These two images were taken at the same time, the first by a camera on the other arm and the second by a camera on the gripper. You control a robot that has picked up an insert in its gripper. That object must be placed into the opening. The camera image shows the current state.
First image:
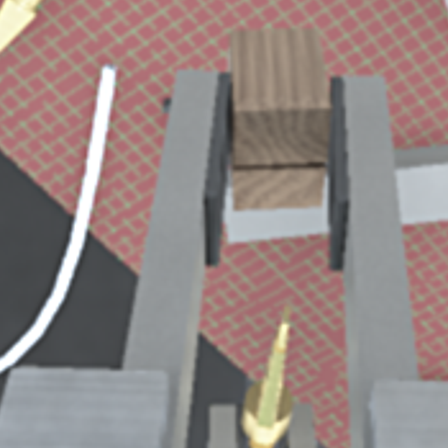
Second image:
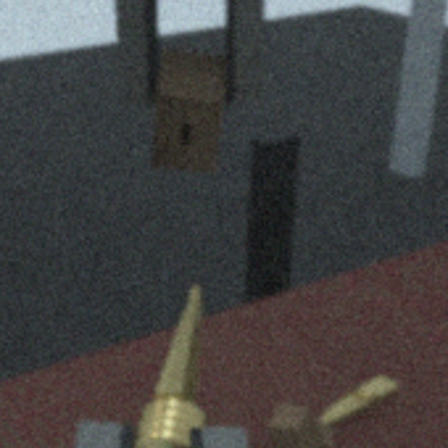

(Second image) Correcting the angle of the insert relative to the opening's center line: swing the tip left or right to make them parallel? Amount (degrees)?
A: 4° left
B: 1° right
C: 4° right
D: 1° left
A
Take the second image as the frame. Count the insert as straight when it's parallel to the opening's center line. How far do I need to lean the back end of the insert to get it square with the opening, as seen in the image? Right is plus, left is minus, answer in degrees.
4°
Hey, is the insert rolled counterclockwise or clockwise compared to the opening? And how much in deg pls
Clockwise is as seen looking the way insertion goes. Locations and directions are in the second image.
Unclear from this view: somewhere between 7° counterclockwise and 35° counterclockwise. I'd look again from closer, or from another side.
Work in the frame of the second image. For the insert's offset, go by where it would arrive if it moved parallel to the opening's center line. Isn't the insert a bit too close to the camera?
No
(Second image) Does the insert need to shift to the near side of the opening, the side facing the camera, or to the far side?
near
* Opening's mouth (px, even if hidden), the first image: (273, 168)
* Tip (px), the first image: (286, 315)
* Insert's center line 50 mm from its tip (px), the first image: (263, 428)
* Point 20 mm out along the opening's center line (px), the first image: (269, 241)
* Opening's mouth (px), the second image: (186, 134)
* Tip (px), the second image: (197, 295)
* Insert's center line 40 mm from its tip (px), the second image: (171, 440)
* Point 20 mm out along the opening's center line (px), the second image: (182, 178)
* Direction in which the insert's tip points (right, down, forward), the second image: [0.13, -0.67, 0.73]
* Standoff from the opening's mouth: 53.4 mm
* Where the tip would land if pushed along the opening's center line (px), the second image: (206, 161)
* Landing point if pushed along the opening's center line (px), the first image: (299, 142)
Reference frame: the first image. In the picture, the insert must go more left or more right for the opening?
More left
